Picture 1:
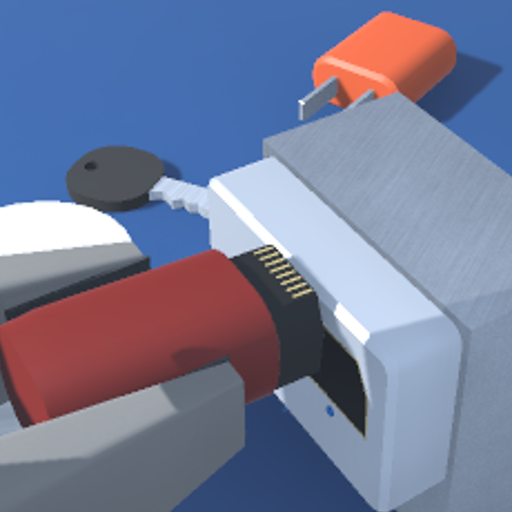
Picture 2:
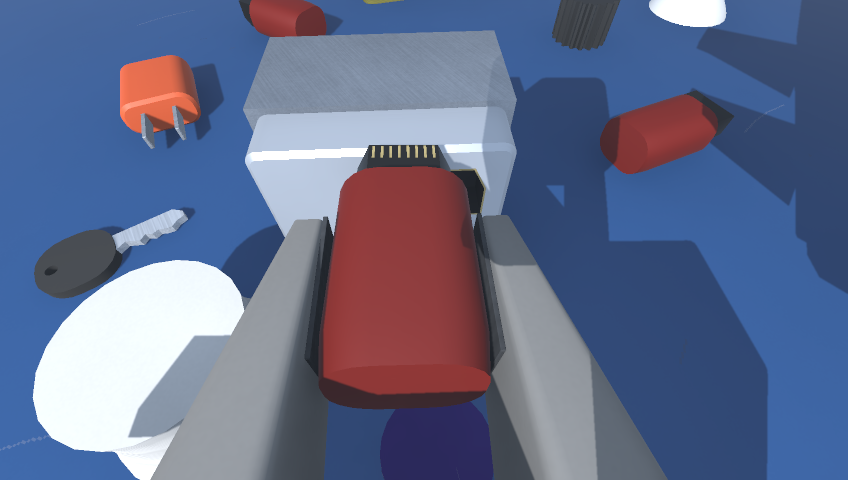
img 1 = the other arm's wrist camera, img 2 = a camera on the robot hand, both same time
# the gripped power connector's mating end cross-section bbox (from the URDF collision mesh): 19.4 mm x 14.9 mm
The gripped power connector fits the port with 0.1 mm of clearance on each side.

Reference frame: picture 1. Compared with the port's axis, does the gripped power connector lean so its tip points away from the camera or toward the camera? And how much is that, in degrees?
Away, 2 degrees
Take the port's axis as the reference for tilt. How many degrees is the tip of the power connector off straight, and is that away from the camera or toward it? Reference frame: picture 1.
2°, away from the camera
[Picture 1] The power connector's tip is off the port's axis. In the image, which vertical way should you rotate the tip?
Up
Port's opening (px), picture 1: (332, 368)
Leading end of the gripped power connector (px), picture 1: (292, 301)
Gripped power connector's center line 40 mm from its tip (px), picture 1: (57, 390)
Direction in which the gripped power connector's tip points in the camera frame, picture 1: [0.81, -0.29, 0.51]
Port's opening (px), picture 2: (442, 194)
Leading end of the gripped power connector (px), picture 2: (404, 173)
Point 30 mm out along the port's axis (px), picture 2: (454, 311)
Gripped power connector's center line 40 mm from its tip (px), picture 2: (405, 357)
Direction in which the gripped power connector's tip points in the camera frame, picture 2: [-0.04, -0.78, 0.62]
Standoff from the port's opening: 2.2 mm
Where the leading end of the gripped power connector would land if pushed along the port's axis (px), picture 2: (404, 165)
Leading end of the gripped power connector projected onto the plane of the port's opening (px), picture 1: (303, 296)
